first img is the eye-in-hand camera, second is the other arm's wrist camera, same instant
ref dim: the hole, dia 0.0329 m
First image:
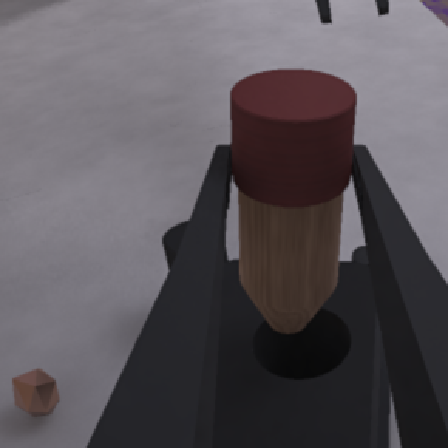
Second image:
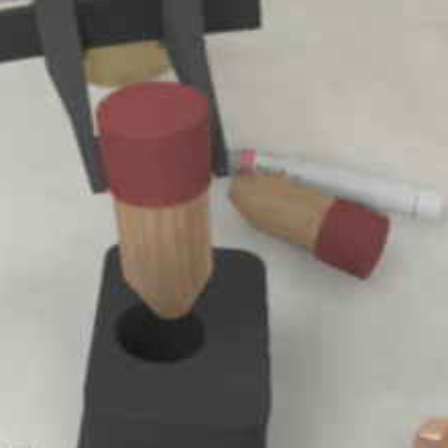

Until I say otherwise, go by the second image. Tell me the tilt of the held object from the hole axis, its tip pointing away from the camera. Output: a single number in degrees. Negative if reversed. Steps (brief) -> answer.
Tip at [171, 306]
50 mm back along its center line: [160, 189]
If it were straight, that would be at [178, 187]
The difference has a component of 2.1 px towards the camera
At about 1.76 px/mm, that's 2.1 / 1.76 = 1.2 mm
Its top leans asin(1.2 / 50) = 1° that way, so its tip points away from the camera
So: +1
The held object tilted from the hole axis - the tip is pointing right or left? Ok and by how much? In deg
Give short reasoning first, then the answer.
Tip at [171, 306]
50 mm back along its center line: [160, 189]
If it were straight, that would be at [178, 187]
The difference has a component of 18.1 px left
At about 3.2 px/mm, that's 18.1 / 3.2 = 5.7 mm
Its top leans asin(5.7 / 50) = 7° that way, so its tip points right
So: right, 7°
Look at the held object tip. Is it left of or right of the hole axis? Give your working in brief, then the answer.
Tip at [171, 306], hole at [160, 331]
Gap along the axis ≈ 11.0 mm
Pushed straight in, it lands at [169, 329]
Its miss has a component of 9.5 px right
Scale that way ≈ 2.79 px/mm
Offset = 9.5 / 2.79 = 3.4 mm
So: right
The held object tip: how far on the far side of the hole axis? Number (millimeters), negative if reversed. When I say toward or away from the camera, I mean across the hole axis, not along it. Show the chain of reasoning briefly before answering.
The second image: tip at [171, 306], hole at [160, 331]
The first image: tip at [287, 318], hole at [301, 340]
Let g be the gap along the axis, d the offset away from the second image's camera, and s the offset to the right in the second image
s ≈ 3.4 mm
In the second image it looks 9.0 mm out along the axis: 0.73 g + 0.68 d = 9.0
In the first image it looks 7.2 mm out along the axis: 0.7 g - 0.7 d + 0.15 s = 7.2
Solving: g = 11.0 mm, d = 1.4 mm
So: +1.4
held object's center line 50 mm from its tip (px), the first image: [290, 188]
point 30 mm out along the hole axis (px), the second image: [163, 265]
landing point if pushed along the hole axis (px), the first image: [290, 343]
